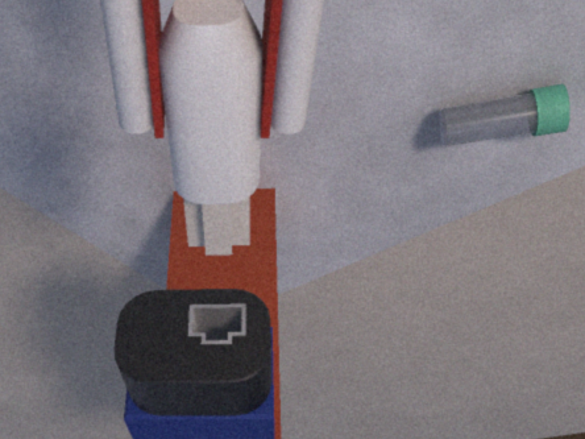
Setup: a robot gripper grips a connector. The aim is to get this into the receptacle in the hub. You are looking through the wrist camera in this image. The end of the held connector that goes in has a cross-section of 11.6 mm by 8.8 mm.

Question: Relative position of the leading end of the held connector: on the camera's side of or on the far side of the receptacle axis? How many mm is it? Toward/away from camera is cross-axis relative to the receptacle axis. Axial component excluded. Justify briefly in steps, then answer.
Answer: Tip at [218, 233], receptacle at [217, 320]
Gap along the axis ≈ 40.8 mm
Pushed straight in, it lands at [230, 337]
Its miss has a component of 18.4 px towards the camera
Scale that way ≈ 3.54 px/mm
Offset = 18.4 / 3.54 = 5.2 mm
So: Camera's side, 5.2 mm
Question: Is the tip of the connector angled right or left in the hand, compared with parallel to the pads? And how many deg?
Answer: Right, 2 deg
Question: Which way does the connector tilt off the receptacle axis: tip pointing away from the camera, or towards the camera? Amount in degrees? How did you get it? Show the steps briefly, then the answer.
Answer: If it were straight, the connector would be seen about 38° from end-on
It's seen about 39° from end-on
Its rear end leans 39 - 38 = 1° away from the camera, so its tip points towards the camera
So: Towards, 1 deg
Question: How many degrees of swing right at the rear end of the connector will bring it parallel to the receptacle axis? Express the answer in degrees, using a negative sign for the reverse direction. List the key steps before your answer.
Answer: Tip at [218, 233]
30 mm back along its center line: [213, 112]
If it were straight, that would be at [205, 115]
The difference has a component of 7.9 px right
At about 6.35 px/mm, that's 7.9 / 6.35 = 1.2 mm
Its rear end leans asin(1.2 / 30) = 2° that way, so its tip points left
So: -2
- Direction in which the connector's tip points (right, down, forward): [0.04, 0.55, 0.83]
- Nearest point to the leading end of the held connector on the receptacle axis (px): [202, 214]
